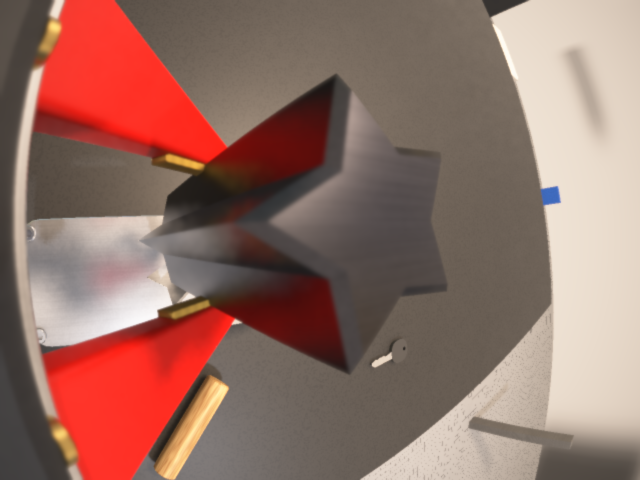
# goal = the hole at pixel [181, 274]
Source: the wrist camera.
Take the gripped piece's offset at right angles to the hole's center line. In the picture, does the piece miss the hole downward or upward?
It misses upward in the picture.

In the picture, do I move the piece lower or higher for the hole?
Move it lower in the picture.

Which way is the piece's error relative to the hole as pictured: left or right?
Left

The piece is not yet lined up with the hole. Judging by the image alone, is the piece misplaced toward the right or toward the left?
Toward the left
